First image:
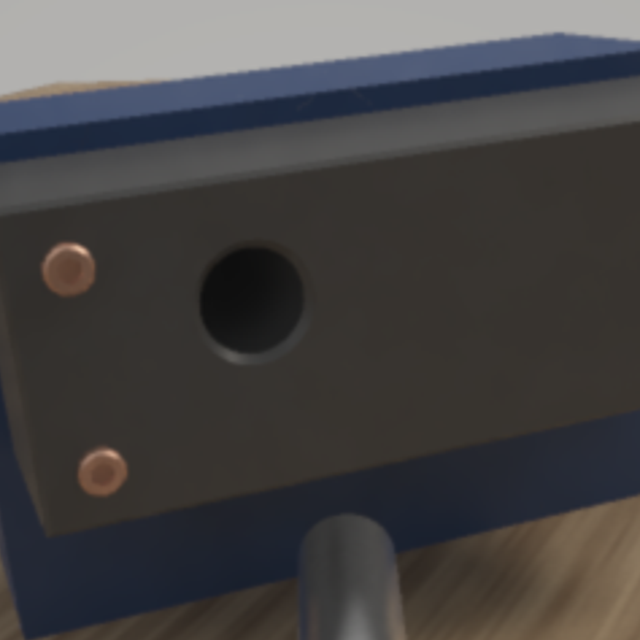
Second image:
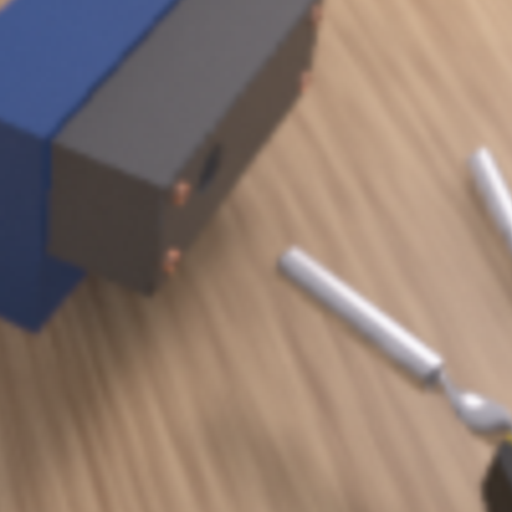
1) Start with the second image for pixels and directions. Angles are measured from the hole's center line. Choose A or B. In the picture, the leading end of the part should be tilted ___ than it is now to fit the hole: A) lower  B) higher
A
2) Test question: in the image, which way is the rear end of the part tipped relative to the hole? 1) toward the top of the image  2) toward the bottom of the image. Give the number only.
2
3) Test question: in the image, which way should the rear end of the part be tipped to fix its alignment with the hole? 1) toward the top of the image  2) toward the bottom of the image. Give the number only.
1
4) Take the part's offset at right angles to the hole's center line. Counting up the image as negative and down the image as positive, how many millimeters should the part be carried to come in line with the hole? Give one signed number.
-11 mm
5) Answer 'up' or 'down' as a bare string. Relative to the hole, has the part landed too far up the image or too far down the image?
down
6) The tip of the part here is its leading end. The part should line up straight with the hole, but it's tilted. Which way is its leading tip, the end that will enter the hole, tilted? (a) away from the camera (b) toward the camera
a
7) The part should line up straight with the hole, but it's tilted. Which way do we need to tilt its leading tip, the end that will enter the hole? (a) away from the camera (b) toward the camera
b
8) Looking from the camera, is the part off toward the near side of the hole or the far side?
Far side
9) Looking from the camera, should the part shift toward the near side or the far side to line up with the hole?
Near side
